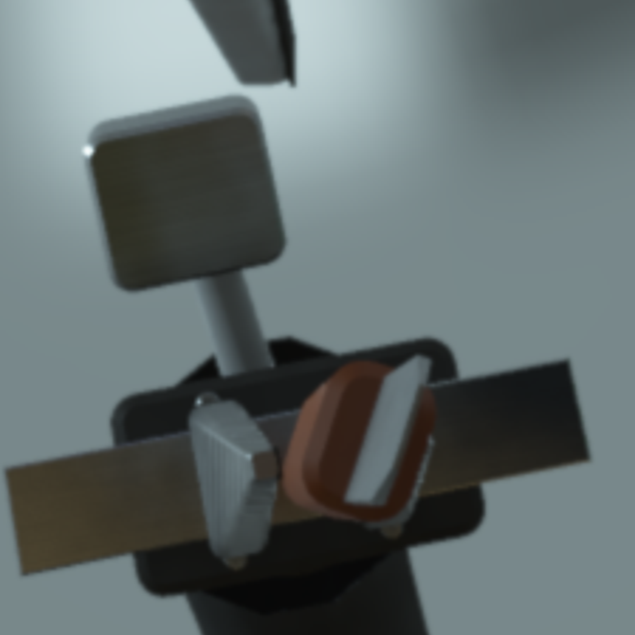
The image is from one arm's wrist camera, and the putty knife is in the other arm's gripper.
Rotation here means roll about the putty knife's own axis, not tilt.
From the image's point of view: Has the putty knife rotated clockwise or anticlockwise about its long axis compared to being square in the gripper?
clockwise
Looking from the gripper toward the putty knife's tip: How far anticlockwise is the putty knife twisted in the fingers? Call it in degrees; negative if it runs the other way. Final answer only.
30
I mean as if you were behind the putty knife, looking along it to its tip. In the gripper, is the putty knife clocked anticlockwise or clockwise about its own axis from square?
anticlockwise
